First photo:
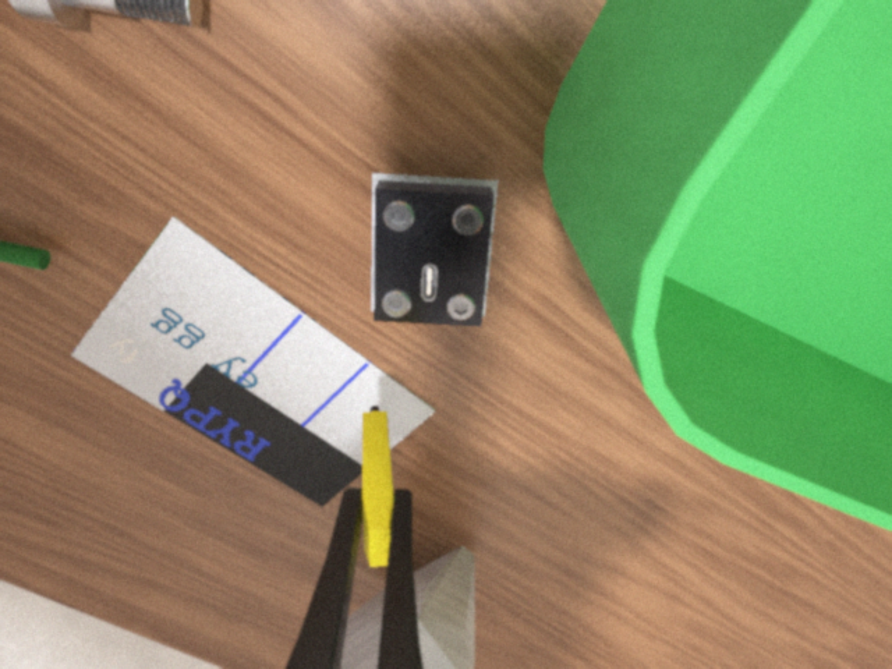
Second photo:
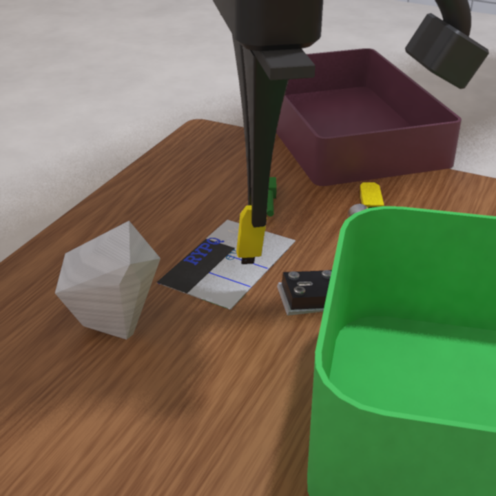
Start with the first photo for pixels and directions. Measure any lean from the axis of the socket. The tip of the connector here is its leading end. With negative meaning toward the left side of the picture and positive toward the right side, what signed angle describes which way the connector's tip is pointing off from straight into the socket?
-7°
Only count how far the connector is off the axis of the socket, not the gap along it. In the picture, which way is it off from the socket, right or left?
left
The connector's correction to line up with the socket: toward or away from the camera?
Toward
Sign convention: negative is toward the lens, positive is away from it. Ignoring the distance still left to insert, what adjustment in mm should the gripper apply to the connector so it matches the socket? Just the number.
-34.4
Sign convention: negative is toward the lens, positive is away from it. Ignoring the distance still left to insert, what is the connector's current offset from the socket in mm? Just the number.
34.4
